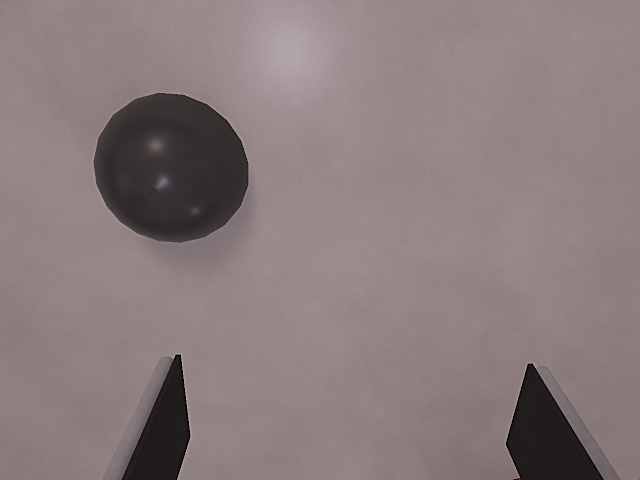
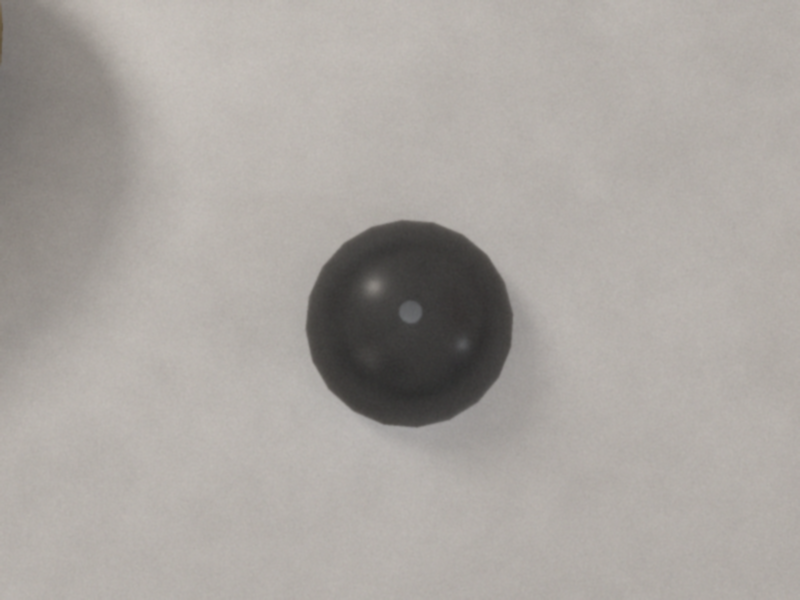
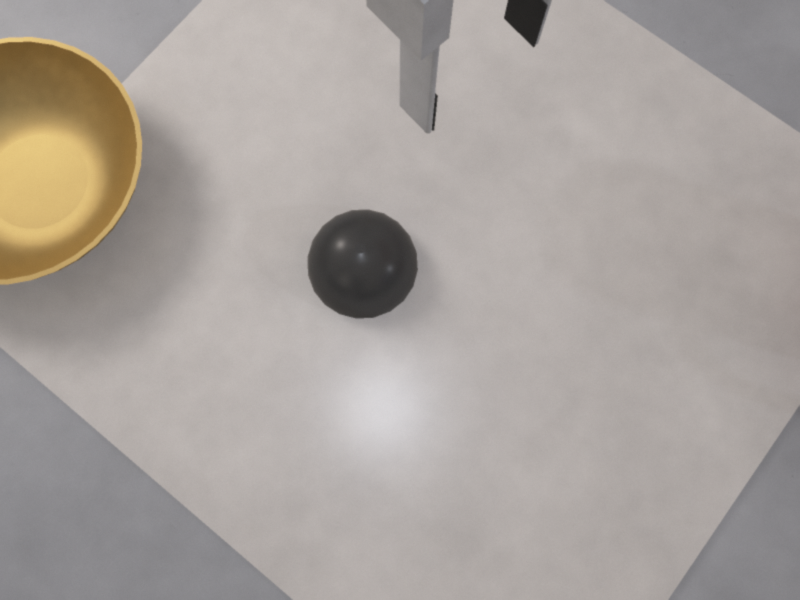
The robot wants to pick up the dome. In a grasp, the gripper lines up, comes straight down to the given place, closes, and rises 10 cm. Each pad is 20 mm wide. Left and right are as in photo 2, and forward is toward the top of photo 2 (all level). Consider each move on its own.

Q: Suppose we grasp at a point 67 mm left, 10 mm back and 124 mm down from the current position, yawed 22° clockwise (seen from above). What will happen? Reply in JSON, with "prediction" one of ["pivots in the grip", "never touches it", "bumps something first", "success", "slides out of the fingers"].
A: {"prediction": "slides out of the fingers"}

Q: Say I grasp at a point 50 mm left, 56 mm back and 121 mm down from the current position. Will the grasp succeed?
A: No.

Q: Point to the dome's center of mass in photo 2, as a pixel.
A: (409, 319)

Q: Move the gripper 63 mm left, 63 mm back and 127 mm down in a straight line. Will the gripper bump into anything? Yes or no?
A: Yes
